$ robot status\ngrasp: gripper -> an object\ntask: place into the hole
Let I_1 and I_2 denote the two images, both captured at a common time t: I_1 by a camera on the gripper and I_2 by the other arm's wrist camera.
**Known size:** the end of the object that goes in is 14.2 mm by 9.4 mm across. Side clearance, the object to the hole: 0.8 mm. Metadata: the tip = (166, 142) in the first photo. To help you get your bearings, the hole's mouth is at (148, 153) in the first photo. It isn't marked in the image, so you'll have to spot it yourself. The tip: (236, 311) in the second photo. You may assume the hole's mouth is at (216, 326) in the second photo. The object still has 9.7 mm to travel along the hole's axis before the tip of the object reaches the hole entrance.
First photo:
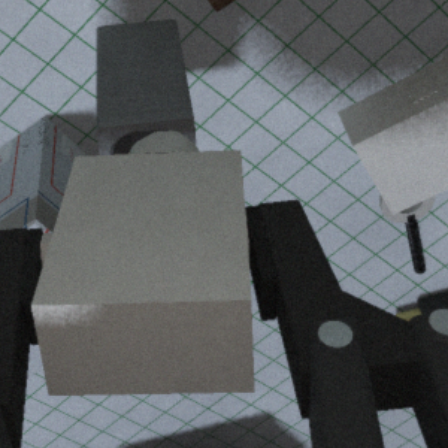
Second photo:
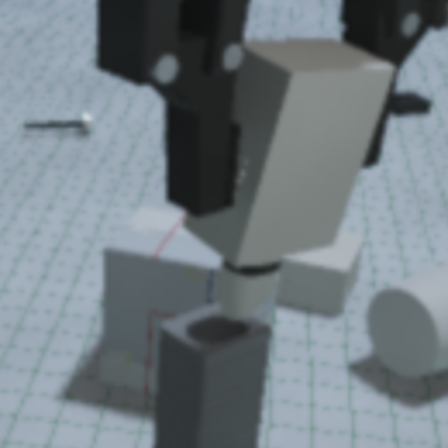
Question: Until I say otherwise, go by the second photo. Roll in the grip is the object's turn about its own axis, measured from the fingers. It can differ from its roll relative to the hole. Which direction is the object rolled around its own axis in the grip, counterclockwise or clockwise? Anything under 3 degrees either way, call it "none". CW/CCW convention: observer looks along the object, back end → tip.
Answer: none

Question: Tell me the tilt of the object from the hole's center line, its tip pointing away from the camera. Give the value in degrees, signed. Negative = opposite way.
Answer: 1

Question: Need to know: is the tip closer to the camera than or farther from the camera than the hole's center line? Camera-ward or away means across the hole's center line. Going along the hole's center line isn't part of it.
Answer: closer

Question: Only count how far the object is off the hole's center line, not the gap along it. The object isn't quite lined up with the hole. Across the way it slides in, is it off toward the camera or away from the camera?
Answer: toward

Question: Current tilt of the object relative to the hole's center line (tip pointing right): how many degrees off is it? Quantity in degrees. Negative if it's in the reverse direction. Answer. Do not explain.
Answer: -10

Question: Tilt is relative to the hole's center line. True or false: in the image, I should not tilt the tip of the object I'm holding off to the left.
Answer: True
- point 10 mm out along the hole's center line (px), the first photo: (151, 181)
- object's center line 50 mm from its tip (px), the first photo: (150, 304)
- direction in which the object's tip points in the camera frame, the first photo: [0.05, -0.46, 0.89]
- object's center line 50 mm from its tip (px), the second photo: (300, 100)
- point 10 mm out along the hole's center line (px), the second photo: (220, 288)
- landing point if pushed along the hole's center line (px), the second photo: (232, 349)
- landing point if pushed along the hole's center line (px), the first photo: (162, 116)
